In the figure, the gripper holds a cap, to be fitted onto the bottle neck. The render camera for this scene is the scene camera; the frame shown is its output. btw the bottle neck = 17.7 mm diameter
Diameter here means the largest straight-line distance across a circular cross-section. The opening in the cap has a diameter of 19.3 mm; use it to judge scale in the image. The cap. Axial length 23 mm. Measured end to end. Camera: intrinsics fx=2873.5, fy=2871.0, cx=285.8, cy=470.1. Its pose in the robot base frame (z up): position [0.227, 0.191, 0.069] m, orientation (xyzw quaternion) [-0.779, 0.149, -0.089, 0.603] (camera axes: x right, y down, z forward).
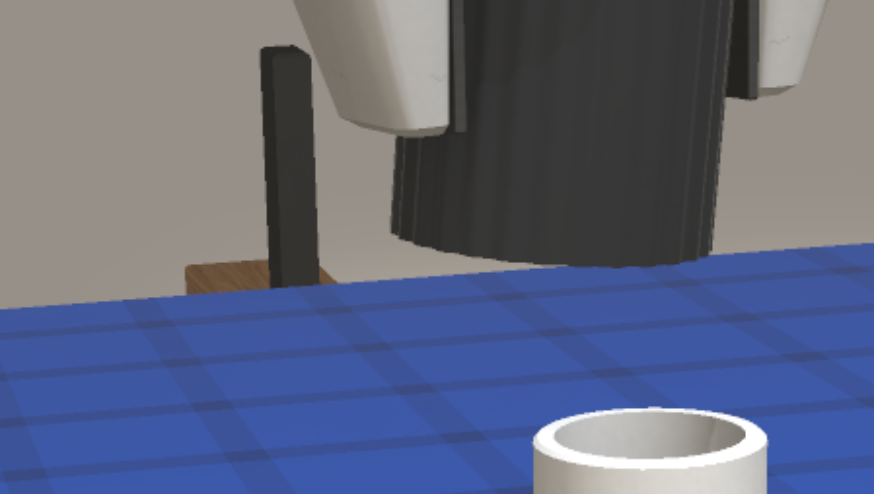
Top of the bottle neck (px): [649, 434]
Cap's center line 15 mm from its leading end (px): [564, 44]
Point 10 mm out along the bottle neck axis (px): [648, 305]
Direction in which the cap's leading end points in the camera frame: [-0.05, 0.97, 0.24]
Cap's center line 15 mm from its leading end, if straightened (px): [546, 45]
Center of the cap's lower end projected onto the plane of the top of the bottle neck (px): [553, 412]
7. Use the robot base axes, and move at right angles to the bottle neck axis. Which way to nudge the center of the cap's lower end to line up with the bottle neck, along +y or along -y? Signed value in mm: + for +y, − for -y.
-10
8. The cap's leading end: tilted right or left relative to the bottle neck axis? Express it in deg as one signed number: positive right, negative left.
-5
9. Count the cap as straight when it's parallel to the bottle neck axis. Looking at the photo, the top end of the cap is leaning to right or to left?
right
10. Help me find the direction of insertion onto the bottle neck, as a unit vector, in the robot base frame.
[0.00, 0.00, -1.00]
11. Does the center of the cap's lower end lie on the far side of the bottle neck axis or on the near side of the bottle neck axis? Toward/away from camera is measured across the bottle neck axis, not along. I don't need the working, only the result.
Far side
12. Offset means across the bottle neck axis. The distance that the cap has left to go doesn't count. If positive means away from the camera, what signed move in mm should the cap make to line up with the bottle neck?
-7 mm
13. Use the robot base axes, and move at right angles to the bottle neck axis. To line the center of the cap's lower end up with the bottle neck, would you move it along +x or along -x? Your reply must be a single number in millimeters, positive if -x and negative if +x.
-3
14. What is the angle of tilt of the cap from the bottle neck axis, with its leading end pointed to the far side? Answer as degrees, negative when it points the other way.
-2
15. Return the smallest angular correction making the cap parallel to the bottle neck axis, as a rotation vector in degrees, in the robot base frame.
[-1, -5, 0]
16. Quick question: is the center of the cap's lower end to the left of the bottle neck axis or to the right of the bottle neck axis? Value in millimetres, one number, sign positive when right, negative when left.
-7
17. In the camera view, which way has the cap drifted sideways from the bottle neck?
To the left
